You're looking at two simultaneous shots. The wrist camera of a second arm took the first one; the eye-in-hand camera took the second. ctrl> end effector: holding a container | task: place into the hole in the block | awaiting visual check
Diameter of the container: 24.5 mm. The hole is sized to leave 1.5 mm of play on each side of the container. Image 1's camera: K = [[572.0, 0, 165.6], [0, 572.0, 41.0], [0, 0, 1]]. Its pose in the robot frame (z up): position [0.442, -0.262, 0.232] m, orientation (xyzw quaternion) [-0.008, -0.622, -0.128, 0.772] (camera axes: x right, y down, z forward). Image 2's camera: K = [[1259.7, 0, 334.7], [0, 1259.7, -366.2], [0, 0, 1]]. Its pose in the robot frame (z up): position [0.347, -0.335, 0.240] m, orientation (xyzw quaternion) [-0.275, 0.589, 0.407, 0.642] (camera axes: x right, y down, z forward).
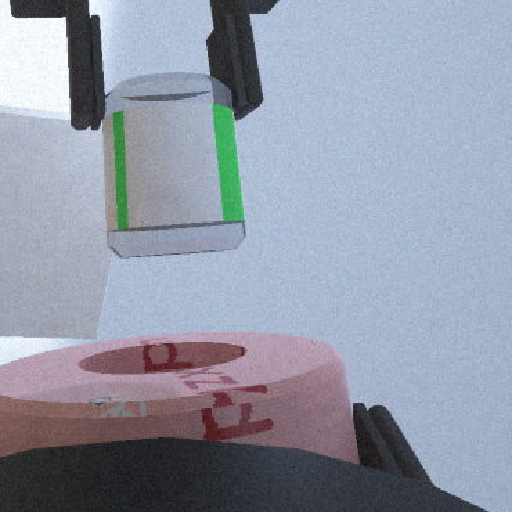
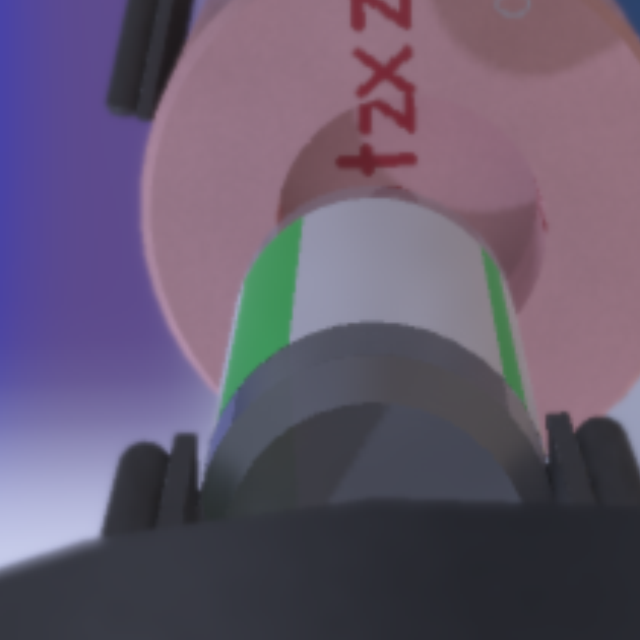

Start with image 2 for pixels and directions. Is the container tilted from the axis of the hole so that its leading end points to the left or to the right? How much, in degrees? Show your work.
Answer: Leading end at (374, 312)
20 mm back along its center line: (375, 460)
If it were straight, that would be at (376, 462)
The difference has a component of 0.2 px to the left
At about 13.66 px/mm, that's 0.2 / 13.66 = 0.0 mm
Its rear end leans asin(0.0 / 20) = 0° that way
So: 0 degrees
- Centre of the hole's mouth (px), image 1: (162, 356)
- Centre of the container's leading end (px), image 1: (177, 253)
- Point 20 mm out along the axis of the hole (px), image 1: (154, 227)
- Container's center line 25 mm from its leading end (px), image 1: (167, 112)
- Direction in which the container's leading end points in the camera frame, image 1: [0.07, 0.94, -0.34]
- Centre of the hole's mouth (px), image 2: (410, 230)
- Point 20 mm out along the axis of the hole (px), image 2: (418, 342)
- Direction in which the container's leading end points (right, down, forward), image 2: [0.03, 0.00, 1.00]
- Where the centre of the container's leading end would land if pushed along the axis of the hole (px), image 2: (373, 229)
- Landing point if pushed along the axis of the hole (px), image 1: (185, 353)
